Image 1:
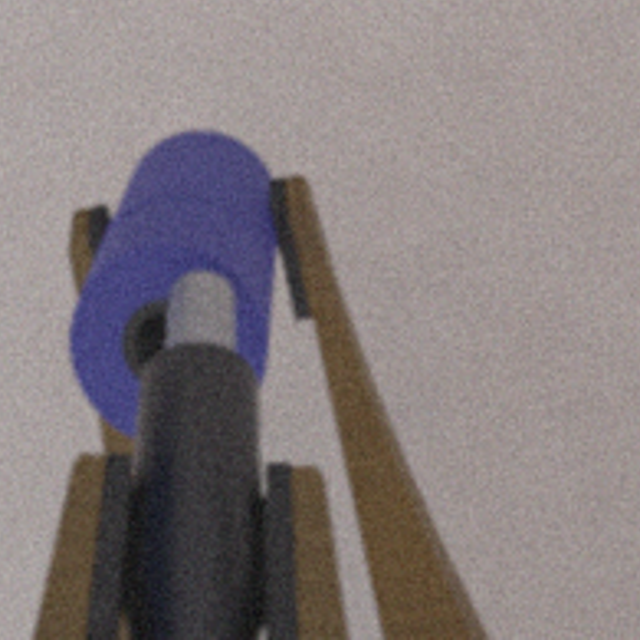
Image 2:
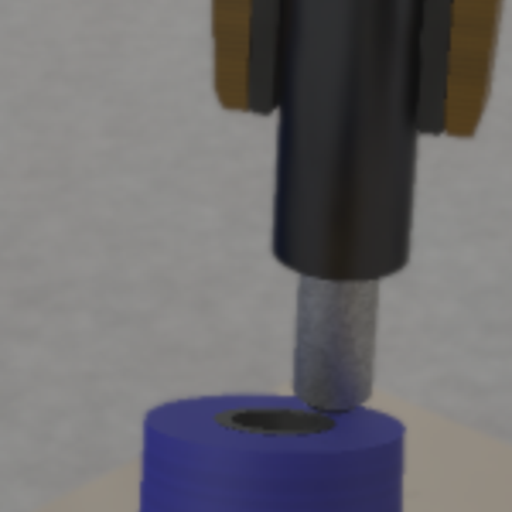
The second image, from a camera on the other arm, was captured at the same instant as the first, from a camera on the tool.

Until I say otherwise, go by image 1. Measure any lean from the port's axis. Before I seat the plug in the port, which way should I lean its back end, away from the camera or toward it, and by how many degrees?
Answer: Toward the camera, by 17 degrees.
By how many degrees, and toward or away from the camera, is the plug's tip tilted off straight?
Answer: 17 degrees, toward the camera.
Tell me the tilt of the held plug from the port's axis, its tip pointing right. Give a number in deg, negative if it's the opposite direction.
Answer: -7
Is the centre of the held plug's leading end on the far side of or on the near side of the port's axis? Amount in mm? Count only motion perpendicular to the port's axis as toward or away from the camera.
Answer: 5 mm to the near side
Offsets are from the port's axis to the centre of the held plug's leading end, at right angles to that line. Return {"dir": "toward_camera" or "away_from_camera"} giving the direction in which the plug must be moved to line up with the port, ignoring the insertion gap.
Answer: {"dir": "away_from_camera"}
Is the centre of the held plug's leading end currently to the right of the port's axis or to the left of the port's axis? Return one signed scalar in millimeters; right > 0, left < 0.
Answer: 2
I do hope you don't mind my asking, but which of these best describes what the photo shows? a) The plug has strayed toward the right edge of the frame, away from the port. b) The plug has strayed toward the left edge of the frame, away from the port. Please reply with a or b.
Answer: a
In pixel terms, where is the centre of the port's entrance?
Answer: (167, 345)
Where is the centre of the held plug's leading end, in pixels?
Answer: (201, 292)
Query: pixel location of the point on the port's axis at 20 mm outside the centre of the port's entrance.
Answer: (138, 466)
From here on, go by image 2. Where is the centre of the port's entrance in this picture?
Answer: (275, 421)
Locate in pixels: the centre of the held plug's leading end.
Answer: (331, 399)
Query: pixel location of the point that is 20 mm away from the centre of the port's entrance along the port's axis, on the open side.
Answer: (290, 115)
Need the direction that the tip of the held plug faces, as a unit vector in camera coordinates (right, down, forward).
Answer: [-0.05, 0.97, 0.23]
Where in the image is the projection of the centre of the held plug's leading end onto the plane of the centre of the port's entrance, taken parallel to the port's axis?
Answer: (331, 410)
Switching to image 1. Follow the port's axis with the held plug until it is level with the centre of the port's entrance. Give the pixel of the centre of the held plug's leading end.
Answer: (202, 288)
